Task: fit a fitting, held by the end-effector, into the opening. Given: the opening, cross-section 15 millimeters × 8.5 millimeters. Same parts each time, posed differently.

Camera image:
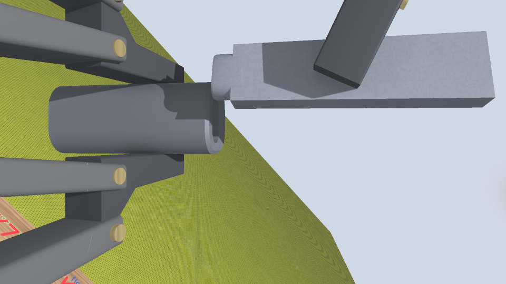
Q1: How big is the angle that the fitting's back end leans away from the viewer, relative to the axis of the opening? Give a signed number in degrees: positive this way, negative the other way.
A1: 0.0
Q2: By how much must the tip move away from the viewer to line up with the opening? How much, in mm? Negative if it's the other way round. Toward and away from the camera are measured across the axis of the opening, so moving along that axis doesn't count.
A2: 13.5

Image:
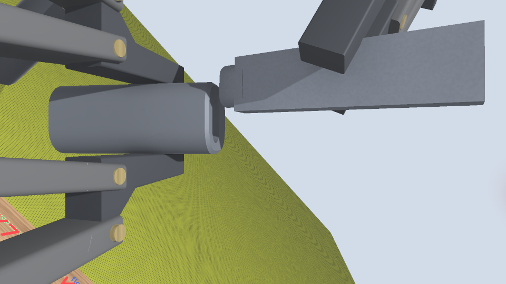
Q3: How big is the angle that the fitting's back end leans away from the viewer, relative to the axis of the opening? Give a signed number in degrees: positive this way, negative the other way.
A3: -20.4

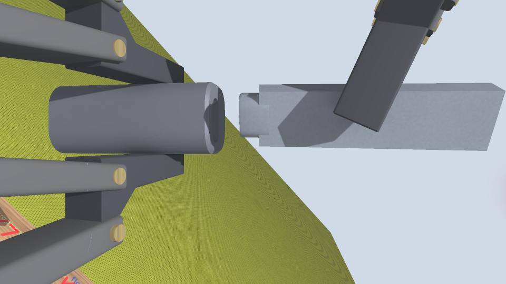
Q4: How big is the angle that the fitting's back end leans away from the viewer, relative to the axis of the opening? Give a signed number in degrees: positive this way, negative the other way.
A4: 6.3
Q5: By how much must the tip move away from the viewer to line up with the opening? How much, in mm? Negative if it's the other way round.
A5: 11.3

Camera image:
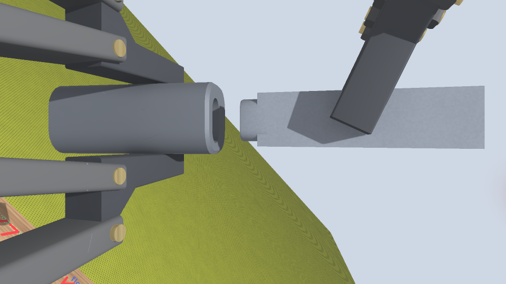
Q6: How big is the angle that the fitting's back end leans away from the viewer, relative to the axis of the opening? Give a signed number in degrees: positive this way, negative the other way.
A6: 0.0
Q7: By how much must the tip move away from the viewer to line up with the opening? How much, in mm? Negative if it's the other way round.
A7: 0.0

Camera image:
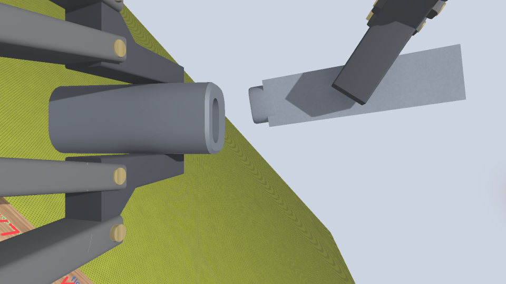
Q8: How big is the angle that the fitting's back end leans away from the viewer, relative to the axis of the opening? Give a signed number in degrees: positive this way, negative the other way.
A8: -1.0
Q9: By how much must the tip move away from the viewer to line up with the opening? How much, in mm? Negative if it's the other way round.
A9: -17.2

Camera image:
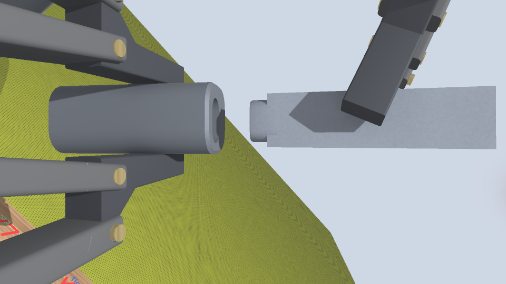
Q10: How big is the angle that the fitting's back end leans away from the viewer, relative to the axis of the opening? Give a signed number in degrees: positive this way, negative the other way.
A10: 0.0
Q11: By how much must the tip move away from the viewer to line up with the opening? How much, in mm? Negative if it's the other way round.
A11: -0.3

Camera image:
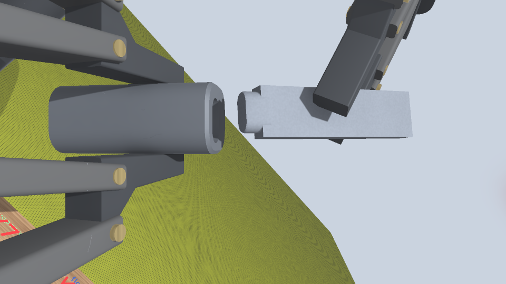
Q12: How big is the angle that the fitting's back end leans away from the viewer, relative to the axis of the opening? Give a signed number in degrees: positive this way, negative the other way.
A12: 34.0
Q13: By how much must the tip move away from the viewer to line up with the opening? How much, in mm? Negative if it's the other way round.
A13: 1.2

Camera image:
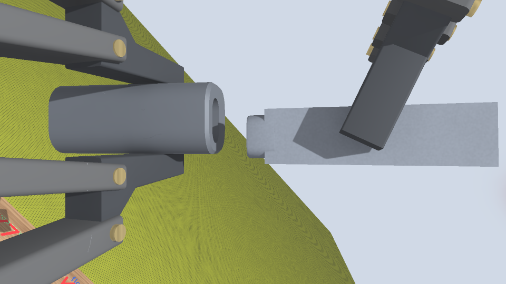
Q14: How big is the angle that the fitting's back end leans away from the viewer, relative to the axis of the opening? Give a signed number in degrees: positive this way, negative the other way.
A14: 0.3
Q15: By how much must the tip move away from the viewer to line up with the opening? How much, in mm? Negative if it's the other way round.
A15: 2.7
